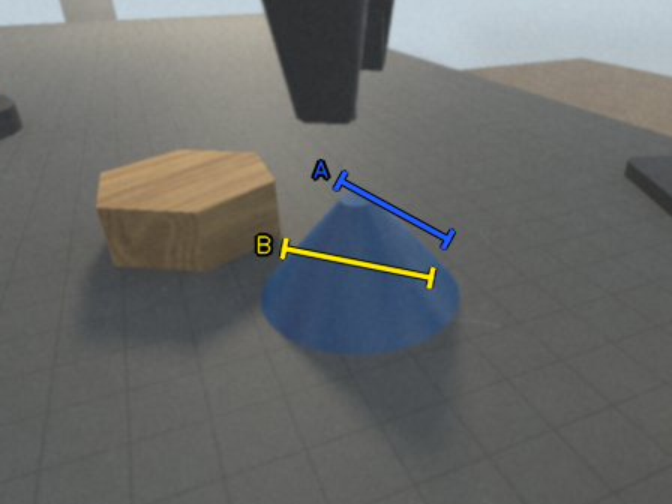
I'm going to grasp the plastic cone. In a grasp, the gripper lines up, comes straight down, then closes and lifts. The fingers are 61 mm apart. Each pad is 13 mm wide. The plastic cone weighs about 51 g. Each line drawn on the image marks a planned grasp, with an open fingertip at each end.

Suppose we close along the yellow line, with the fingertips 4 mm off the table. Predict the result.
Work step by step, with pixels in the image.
Open fingertips: (284, 248) and (431, 277)
Way in: a finger hits the plastic cone at (429, 264).
Answer: A finger hits the plastic cone on the way in.
